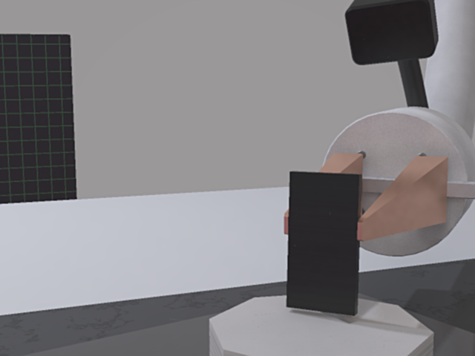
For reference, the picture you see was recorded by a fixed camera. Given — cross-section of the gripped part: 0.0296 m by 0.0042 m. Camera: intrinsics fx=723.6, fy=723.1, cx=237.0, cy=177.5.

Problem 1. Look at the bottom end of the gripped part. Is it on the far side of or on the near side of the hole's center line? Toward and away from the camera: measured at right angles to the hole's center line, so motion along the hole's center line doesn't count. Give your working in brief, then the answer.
Lower end at (321, 310), hole at (328, 312)
Gap along the axis ≈ 1.7 mm
Pushed straight in, it lands at (321, 314)
Its miss has a component of 2.2 px to the near side
Scale that way ≈ 0.78 px/mm
Offset = 2.2 / 0.78 = 2.8 mm
Answer: near side
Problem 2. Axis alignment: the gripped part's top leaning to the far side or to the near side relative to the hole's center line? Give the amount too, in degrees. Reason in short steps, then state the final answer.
If it were straight, the gripped part would be seen about 72° from end-on
It's seen about 76° from end-on
Its top leans 76 - 72 = 4° to the far side, so its lower end points to the near side
Answer: 4° to the far side
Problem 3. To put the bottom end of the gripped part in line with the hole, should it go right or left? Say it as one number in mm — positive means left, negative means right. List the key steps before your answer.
Lower end at (321, 310), hole at (328, 312)
Gap along the axis ≈ 1.7 mm
Pushed straight in, it lands at (321, 314)
Its miss has a component of 7.4 px left
Scale that way ≈ 2.42 px/mm
Offset = 7.4 / 2.42 = 3.1 mm
Answer: -3.1
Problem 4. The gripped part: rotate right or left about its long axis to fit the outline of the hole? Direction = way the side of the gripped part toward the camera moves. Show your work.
Across its lower end, its midline runs from (287, 306) to (356, 315)
Matched to the hole, that would run from (299, 303) to (345, 318)
So it's rolled about 32° right
Answer: left
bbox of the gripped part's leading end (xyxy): [286, 305, 357, 316]
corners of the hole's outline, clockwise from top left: (301, 304), (310, 302), (357, 321), (348, 323)
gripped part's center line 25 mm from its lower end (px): (323, 250)
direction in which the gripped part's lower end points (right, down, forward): [-0.02, 1.00, 0.06]
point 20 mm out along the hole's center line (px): (329, 266)
